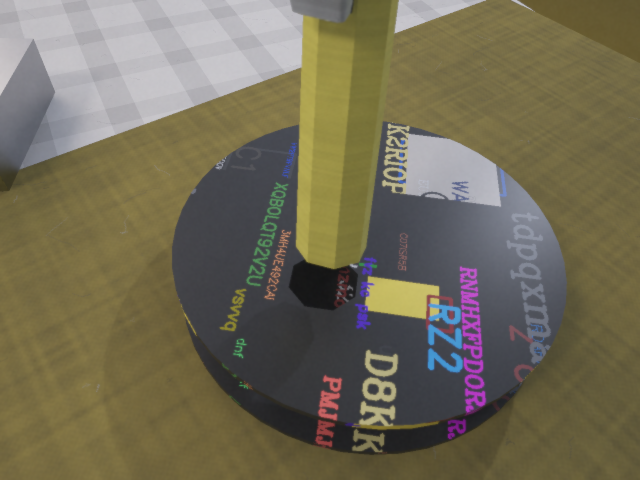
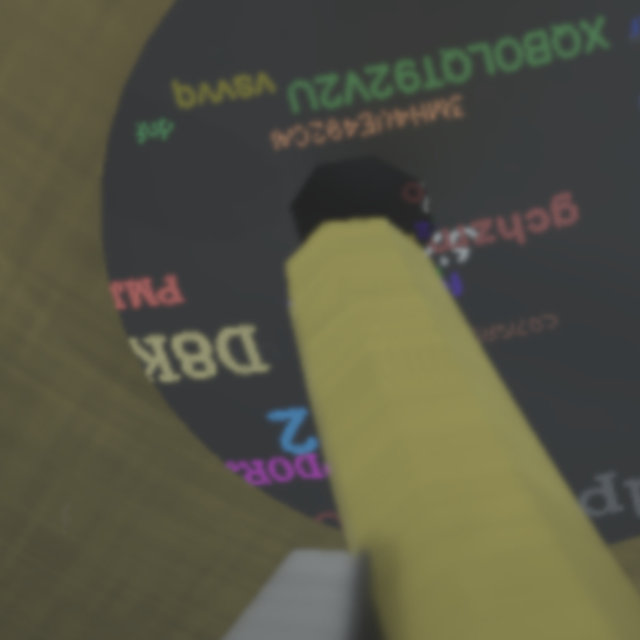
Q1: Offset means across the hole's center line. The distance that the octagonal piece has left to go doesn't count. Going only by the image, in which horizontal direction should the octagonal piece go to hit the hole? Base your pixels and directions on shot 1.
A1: Leftward
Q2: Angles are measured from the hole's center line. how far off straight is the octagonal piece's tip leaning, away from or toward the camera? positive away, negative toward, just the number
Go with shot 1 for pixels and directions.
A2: -13°
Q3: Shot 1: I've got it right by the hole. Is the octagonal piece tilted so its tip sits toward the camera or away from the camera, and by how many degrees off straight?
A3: Tip toward the camera, 13°
